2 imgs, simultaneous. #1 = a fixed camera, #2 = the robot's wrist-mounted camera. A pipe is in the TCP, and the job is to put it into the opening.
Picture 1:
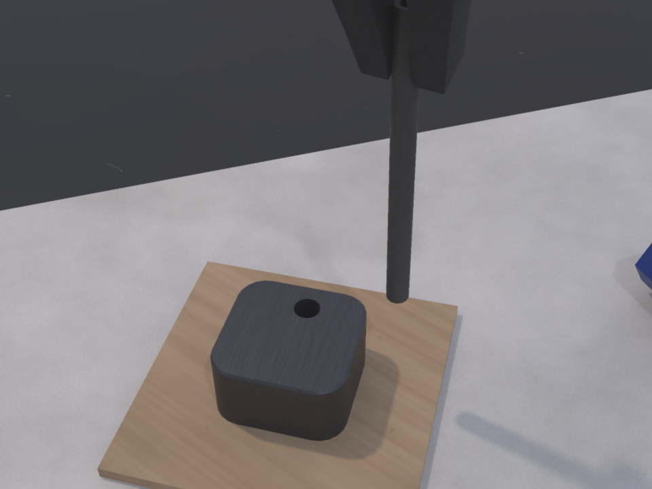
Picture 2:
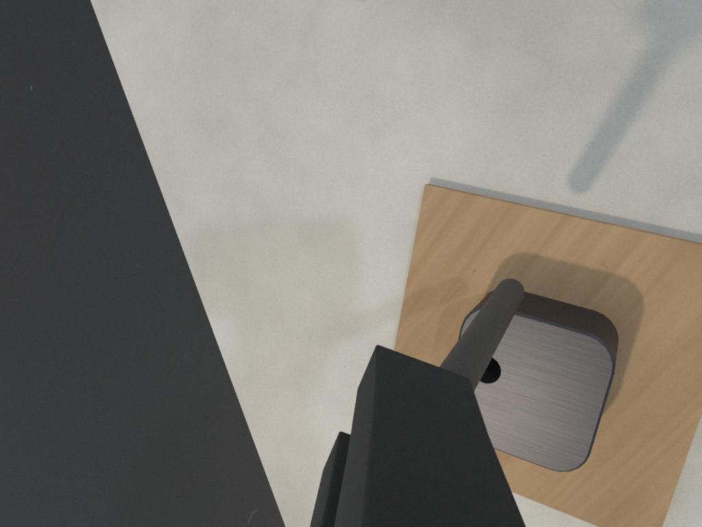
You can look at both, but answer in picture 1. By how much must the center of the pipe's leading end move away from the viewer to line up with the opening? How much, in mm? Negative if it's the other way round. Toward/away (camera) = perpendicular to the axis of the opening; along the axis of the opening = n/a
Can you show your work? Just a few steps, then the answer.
Picture 1: tip at x=397, y=295, opening at x=307, y=308
Picture 2: tip at x=510, y=291, opening at x=486, y=369
Let g be the gap along the axis, d the offset away from picture 1's camera, and s the offset to the right in picture 1
s ≈ 31.8 mm
In picture 1 it looks 3.5 mm out along the axis: 0.69 g + 0.72 d - 0.05 s = 3.5
In picture 2 it looks -6.4 mm across the axis (right is positive): -0.85 d - 0.52 s = -6.4
Solving: g = 19.8 mm, d = -11.9 mm
=> 11.9
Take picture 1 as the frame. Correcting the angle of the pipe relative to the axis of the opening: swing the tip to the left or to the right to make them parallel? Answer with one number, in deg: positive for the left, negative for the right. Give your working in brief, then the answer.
Tip at x=397, y=295
50 mm back along its center line: x=401, y=182
If it were straight, that would be at x=404, y=178
The difference has a component of 3.4 px to the left
At about 3.32 px/mm, that's 3.4 / 3.32 = 1.0 mm
Its back end leans asin(1.0 / 50) = 1° that way, so its tip points to the right
=> 1
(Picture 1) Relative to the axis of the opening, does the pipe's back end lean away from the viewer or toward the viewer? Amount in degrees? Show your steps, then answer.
If it were straight, the pipe would be seen about 45° from end-on
It's seen about 43° from end-on
Its back end leans 45 - 43 = 2° toward the viewer, so its tip points away from the viewer
=> toward, 2 degrees
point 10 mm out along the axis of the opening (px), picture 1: x=306, y=288
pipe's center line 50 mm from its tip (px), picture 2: x=473, y=352
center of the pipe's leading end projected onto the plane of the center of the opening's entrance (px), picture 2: x=522, y=277
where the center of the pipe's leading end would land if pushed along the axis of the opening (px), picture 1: x=394, y=334
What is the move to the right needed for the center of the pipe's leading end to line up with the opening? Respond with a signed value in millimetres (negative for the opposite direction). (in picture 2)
-10.1
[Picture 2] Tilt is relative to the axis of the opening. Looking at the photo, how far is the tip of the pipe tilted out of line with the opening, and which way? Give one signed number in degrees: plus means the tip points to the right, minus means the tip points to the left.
-2°
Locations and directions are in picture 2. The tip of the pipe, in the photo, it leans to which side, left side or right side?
left
